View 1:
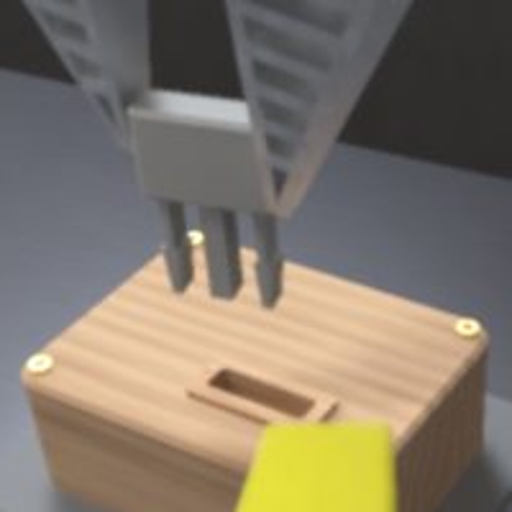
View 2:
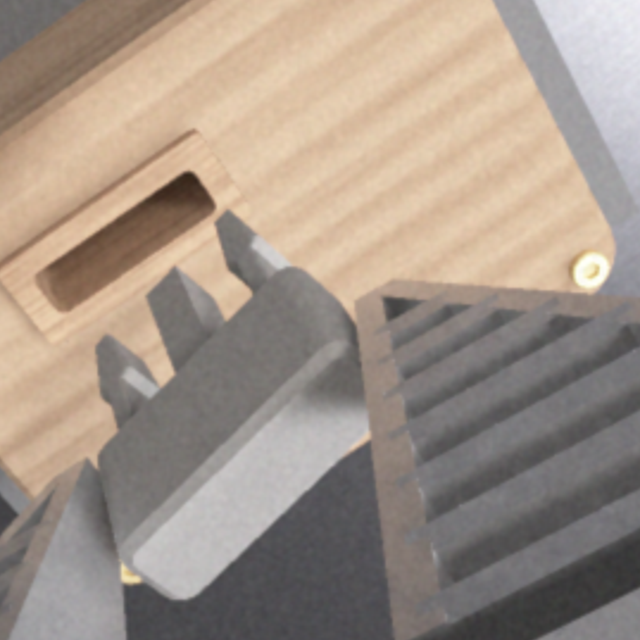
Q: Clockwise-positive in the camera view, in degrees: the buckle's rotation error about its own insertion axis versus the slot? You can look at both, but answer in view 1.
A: -13°

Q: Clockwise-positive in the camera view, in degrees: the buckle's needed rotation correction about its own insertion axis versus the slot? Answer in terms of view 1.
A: 13°

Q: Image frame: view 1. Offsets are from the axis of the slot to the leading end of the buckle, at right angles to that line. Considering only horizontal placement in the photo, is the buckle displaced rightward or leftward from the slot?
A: It's displaced leftward.

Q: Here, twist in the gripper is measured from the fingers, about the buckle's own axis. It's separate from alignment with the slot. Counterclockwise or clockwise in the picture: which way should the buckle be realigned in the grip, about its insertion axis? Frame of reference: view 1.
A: clockwise

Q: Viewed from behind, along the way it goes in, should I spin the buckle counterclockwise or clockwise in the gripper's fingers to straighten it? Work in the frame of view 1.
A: clockwise

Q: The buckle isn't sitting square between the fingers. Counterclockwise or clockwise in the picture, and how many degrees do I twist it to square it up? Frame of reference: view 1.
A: Clockwise, 12°

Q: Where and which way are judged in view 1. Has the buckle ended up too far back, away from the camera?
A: Yes

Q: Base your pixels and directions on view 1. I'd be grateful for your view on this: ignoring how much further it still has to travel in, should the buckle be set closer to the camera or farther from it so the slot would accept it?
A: closer
